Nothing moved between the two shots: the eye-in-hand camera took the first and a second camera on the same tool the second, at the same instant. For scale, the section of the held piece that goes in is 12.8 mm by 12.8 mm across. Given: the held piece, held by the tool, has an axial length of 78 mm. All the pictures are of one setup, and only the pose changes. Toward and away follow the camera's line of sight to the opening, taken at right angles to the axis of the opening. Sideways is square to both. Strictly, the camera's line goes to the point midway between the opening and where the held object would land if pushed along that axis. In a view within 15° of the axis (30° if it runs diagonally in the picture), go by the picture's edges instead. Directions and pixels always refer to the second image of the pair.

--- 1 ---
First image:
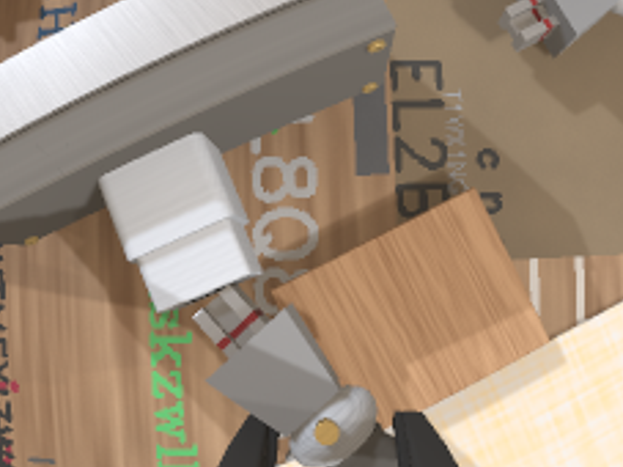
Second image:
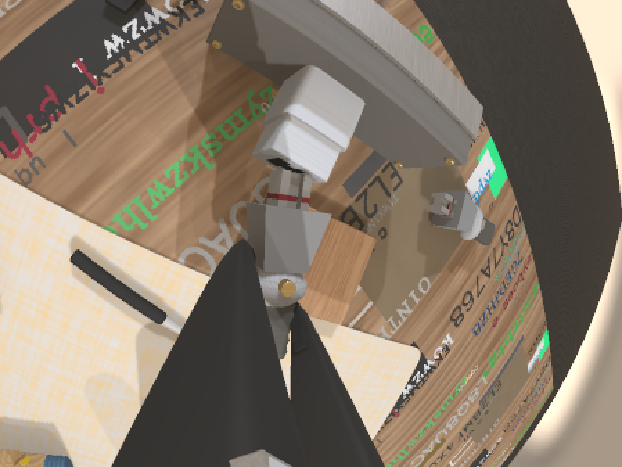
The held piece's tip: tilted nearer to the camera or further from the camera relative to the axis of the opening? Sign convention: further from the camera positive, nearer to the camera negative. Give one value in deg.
-7

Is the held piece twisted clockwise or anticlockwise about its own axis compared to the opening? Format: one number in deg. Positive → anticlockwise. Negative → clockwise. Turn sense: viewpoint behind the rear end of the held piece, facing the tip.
0

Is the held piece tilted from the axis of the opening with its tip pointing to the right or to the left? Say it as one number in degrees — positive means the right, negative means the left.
-18

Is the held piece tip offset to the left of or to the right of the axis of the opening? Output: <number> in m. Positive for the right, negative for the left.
0.0024

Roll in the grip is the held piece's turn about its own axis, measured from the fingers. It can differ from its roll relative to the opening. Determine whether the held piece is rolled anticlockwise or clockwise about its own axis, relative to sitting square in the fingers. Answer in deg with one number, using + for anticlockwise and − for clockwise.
1
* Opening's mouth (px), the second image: (287, 167)
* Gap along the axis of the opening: 0.0022 m

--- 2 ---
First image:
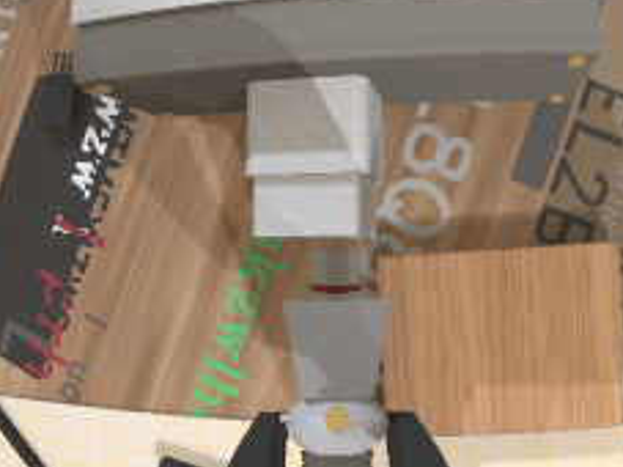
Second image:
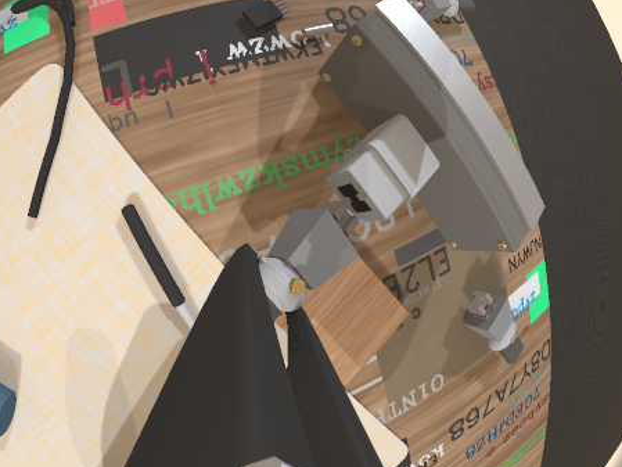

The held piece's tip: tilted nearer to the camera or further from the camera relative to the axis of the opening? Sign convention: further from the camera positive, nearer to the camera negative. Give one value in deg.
9

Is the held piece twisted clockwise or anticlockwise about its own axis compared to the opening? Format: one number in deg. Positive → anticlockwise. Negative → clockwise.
-13

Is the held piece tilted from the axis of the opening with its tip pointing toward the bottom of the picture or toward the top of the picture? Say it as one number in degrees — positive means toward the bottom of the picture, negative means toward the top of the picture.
-5

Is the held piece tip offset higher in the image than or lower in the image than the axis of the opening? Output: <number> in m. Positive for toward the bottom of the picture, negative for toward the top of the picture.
0.0008

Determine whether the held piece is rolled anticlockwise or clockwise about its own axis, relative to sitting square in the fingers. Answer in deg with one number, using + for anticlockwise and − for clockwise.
0
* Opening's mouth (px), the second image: (353, 198)
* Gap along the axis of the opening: 0.0040 m

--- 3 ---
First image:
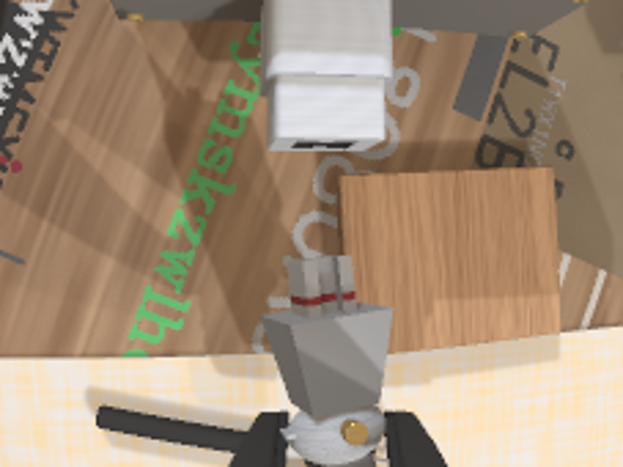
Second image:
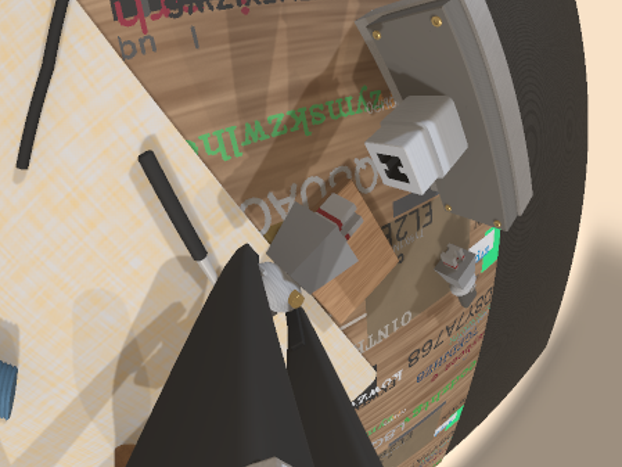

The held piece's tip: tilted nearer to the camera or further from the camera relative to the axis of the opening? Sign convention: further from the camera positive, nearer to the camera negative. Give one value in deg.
-3

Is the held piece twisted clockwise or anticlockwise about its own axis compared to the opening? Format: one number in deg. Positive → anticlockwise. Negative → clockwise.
-13

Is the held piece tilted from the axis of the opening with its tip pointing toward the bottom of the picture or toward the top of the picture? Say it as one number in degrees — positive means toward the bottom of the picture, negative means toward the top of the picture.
-5

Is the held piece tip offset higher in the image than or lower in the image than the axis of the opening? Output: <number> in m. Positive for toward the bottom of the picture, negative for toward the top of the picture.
-0.0016

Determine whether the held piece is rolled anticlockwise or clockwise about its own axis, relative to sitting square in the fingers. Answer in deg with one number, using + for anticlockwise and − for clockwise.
-22
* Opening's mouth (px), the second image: (393, 168)
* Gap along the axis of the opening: 0.0287 m
